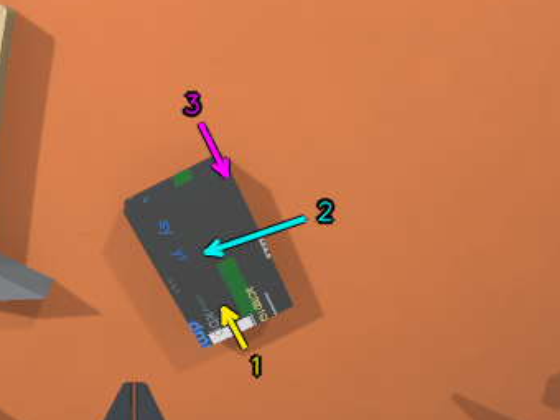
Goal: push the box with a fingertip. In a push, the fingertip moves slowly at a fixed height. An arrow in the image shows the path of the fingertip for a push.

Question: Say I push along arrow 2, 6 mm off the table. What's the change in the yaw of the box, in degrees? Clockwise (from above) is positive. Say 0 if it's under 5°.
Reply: 0
